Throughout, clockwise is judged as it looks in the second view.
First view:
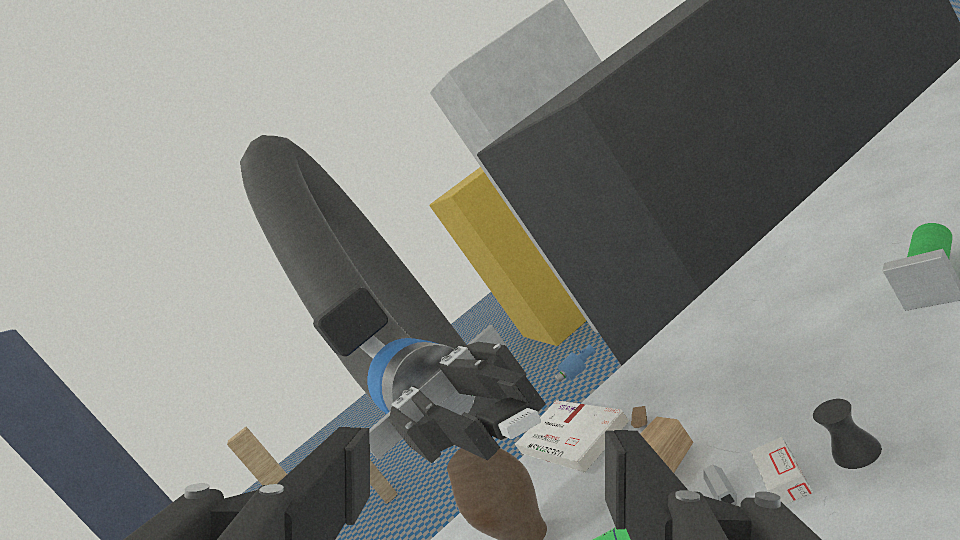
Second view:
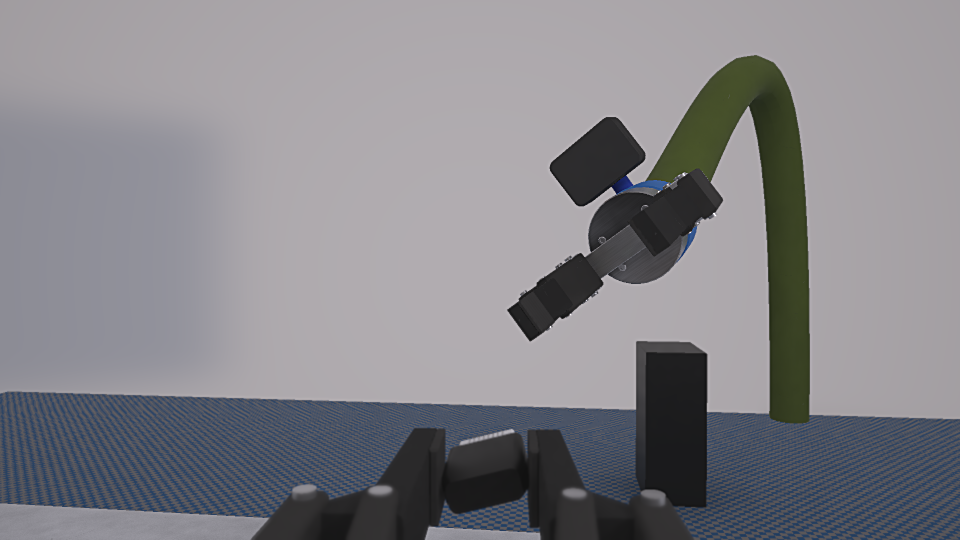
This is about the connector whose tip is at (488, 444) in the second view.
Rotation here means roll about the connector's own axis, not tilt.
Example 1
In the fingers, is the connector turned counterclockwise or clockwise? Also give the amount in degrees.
counterclockwise, 14 deg
